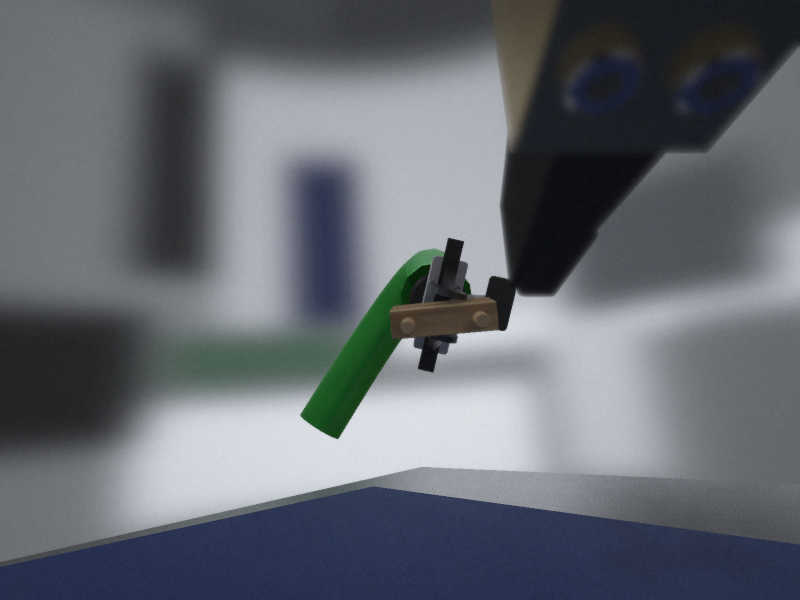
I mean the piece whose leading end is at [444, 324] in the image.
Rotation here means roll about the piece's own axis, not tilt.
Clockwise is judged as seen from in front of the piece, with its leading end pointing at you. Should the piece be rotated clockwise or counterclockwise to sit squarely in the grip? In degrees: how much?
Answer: 18.4 deg clockwise

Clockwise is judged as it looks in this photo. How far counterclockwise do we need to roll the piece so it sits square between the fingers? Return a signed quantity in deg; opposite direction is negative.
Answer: -18.4

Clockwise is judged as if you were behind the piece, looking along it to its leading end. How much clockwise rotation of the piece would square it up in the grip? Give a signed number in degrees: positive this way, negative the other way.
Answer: -18.4

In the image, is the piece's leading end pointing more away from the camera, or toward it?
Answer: toward
